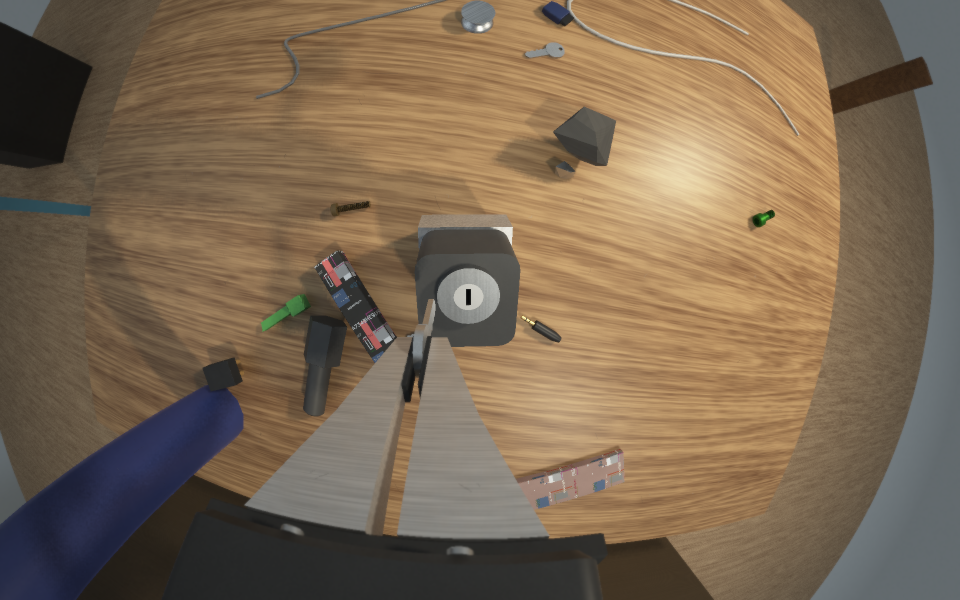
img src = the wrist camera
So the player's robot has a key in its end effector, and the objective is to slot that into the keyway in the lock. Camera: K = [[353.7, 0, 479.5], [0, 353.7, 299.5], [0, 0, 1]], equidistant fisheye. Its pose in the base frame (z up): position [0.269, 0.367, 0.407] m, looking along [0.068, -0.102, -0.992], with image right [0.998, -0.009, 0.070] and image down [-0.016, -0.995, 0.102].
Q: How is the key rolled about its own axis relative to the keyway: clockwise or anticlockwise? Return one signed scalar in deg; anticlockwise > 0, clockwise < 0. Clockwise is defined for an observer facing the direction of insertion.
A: 1
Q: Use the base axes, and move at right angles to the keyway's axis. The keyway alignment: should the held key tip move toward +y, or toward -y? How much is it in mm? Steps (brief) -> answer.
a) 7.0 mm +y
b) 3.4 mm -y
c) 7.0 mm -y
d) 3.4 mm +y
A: Move to the right ≈ 16.6 mm, along [1.00, -0.02, -0.01]
Move away from the viewer ≈ 7.3 mm, along [-0.02, -0.92, -0.39]
y: 16.6 × -0.02 + 7.3 × -0.92 = -7.0 mm
Answer: c
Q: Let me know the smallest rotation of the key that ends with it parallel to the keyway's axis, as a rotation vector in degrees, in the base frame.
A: [-2, 4, 2]
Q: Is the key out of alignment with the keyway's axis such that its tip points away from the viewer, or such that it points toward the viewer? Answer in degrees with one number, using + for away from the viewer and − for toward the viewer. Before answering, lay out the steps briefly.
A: Tip at [432, 304]
30 mm back along its center line: [423, 347]
If it were straight, that would be at [428, 344]
The difference has a component of 2.6 px away from the viewer
At about 2.22 px/mm, that's 2.6 / 2.22 = 1.2 mm
Its back end leans asin(1.2 / 30) = 2° that way, so its tip points toward the viewer
Answer: -2
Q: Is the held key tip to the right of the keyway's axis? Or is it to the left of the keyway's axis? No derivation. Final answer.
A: Left
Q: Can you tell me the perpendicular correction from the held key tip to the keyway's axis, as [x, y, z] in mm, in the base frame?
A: [16.4, -7.0, -3.0]
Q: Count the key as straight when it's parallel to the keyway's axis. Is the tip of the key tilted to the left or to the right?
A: The tip is tilted to the right.
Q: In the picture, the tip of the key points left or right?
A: right
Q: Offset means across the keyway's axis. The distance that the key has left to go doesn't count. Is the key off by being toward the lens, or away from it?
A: Toward the lens, 7.3 mm.
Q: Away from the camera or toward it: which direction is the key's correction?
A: Away from the camera.
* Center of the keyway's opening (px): [468, 297]
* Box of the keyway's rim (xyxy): [465, 289, 471, 305]
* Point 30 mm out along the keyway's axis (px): [471, 331]
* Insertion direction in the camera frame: [-0.07, -0.48, 0.87]
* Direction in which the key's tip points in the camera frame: [0.01, -0.51, 0.86]
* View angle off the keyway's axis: 28 degrees
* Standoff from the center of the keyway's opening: 19.9 mm
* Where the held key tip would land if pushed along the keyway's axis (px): [434, 283]
